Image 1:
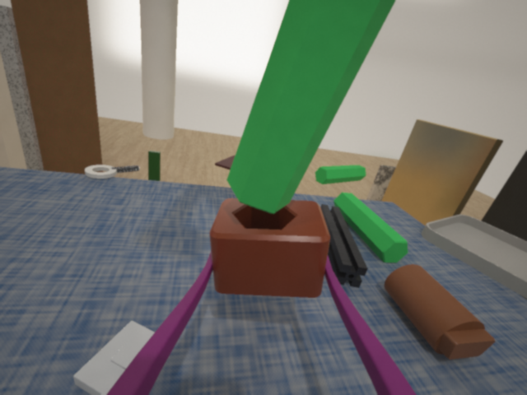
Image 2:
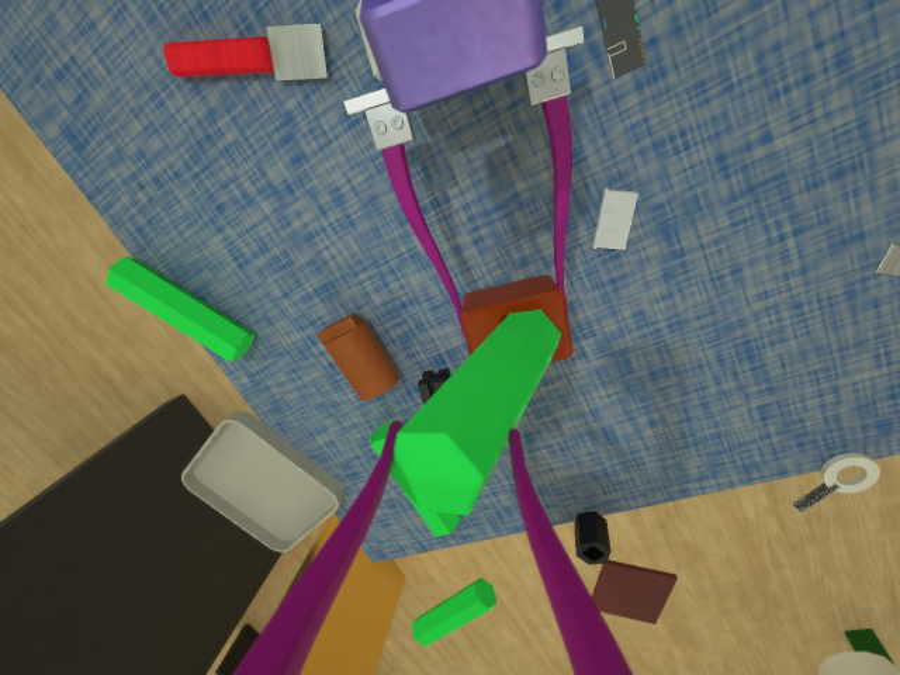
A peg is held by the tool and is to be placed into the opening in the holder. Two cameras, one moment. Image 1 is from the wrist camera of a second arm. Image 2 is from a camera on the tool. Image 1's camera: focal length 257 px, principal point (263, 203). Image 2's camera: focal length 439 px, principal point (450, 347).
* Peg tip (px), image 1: (257, 193)
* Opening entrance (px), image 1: (264, 213)
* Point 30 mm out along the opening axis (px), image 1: (265, 152)
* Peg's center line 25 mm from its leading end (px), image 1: (279, 142)
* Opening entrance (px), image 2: (523, 337)
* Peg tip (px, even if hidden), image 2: (530, 336)
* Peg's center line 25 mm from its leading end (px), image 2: (516, 356)
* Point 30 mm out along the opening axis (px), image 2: (531, 363)
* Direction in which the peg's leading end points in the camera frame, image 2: [0.40, -0.37, 0.84]
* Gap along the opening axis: 12.7 mm
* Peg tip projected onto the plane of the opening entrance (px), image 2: (527, 326)
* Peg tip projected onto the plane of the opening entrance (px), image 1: (257, 218)
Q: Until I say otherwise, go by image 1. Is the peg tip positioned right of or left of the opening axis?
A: Left
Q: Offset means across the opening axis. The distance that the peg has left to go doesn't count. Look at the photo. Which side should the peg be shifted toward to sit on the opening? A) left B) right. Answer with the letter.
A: B
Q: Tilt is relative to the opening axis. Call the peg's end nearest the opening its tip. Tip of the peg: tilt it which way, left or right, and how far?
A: 20° to the right
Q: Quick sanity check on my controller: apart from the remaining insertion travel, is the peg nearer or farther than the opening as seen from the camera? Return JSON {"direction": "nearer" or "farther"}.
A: {"direction": "nearer"}
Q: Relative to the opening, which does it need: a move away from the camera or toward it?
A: away
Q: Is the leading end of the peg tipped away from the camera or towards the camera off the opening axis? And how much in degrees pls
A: 6° away
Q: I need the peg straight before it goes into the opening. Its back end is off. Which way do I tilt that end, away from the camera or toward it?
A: Away from the camera.
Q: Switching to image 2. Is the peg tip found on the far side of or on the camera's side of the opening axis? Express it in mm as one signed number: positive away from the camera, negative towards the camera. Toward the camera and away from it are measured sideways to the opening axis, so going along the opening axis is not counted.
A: -4.9
